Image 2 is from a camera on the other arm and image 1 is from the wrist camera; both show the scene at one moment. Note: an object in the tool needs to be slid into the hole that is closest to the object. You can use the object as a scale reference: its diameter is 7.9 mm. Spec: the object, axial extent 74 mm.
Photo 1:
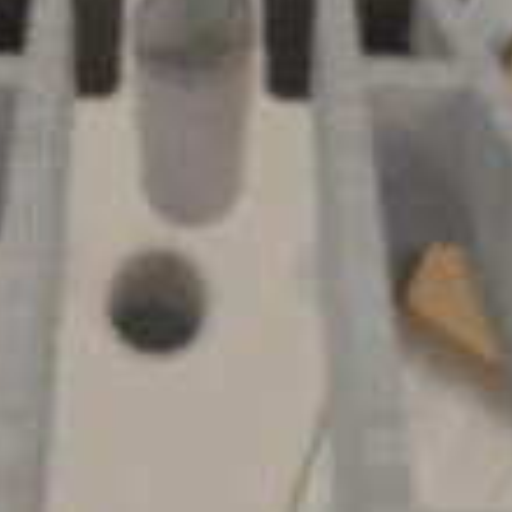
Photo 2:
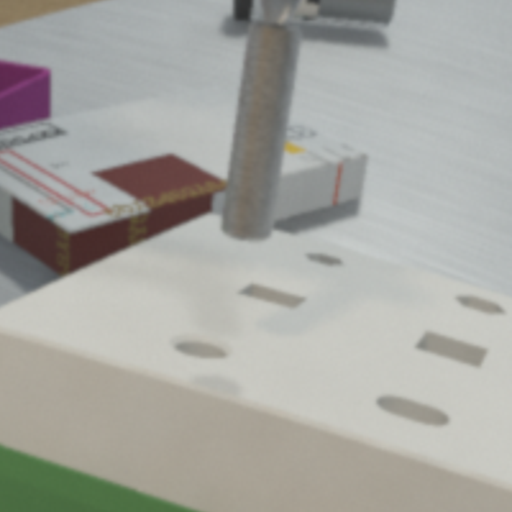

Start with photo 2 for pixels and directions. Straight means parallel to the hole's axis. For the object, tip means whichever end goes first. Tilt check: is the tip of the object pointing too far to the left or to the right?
right
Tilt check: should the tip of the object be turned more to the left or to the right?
left
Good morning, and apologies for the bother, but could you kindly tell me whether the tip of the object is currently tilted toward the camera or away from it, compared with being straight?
Toward
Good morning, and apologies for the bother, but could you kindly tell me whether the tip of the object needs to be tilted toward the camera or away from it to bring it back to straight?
Away
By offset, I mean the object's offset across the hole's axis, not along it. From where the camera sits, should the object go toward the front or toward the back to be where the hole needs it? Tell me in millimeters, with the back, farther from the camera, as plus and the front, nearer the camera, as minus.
+1.6 mm
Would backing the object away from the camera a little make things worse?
No
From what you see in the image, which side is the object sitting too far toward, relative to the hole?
The right
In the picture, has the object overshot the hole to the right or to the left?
It has overshot to the right.
